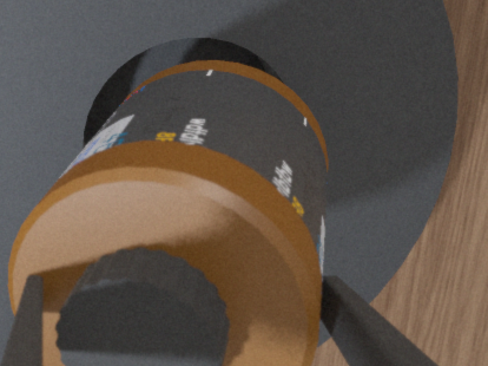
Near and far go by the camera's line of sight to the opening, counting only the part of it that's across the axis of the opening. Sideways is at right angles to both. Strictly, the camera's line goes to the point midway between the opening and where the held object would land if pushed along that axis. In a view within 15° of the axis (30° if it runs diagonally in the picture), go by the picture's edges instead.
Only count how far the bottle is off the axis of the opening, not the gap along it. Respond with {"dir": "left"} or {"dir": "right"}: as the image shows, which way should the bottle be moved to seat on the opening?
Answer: {"dir": "left"}
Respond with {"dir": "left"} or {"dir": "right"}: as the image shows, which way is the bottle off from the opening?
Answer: {"dir": "right"}
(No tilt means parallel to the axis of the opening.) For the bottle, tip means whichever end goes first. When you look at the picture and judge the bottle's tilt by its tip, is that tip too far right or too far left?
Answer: The tip is too far right.
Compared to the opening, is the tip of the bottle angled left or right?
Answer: Right.
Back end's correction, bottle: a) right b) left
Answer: a
